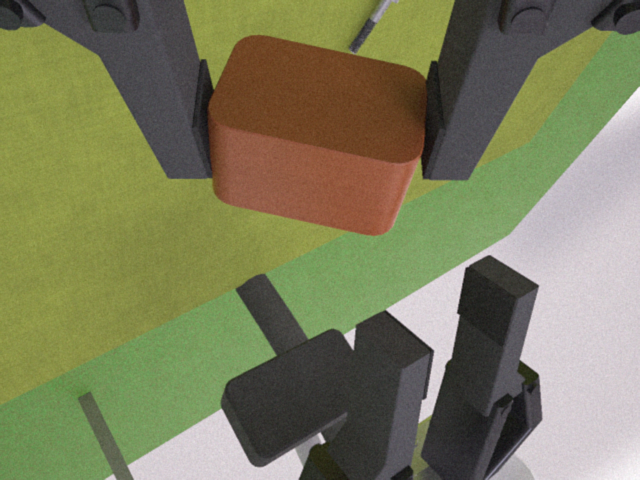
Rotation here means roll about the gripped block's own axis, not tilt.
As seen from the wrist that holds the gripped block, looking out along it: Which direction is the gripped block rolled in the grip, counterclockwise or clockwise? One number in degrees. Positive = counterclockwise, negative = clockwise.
-10

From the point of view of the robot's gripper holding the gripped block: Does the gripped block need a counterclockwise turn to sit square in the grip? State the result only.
yes

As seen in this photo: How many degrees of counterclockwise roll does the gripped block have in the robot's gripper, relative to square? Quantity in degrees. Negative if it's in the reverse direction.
-10

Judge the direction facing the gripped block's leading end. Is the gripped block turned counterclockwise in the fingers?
yes
